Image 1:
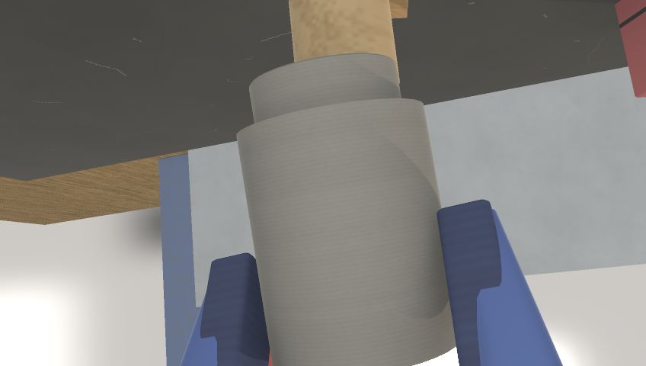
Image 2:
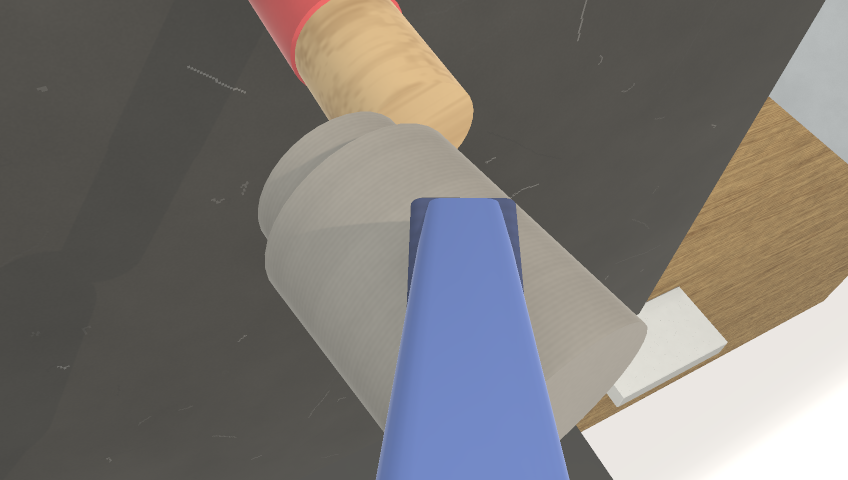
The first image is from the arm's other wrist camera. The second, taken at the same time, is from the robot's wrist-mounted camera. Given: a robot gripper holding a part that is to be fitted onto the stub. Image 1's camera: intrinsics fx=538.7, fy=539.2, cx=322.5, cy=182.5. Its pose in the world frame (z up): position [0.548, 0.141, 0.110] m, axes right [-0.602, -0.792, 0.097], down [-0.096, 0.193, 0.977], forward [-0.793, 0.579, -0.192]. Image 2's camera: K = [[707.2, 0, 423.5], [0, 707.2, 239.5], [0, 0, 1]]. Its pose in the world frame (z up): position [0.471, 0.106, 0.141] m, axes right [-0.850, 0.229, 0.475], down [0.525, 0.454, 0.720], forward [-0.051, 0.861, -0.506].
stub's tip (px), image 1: [348, 89]
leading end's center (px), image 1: [322, 76]
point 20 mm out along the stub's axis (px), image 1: [358, 181]
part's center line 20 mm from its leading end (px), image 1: [340, 185]
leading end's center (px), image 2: [333, 183]
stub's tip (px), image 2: [416, 136]
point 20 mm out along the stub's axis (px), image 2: [479, 221]
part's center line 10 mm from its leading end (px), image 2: [370, 223]
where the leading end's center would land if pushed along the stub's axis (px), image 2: [326, 170]
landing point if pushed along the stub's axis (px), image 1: [320, 61]
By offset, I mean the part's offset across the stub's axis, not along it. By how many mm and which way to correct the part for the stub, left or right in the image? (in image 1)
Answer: 4.8 mm right
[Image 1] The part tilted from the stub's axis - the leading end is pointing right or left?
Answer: left
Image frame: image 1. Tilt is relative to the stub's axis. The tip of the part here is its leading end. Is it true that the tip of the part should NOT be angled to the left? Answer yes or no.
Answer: yes
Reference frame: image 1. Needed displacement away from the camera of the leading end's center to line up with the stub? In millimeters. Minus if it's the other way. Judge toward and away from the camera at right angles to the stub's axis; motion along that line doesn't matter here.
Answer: 15.6
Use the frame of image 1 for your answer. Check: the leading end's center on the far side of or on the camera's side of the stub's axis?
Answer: camera's side
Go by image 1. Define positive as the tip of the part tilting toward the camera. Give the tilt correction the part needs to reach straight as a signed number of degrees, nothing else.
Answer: -9
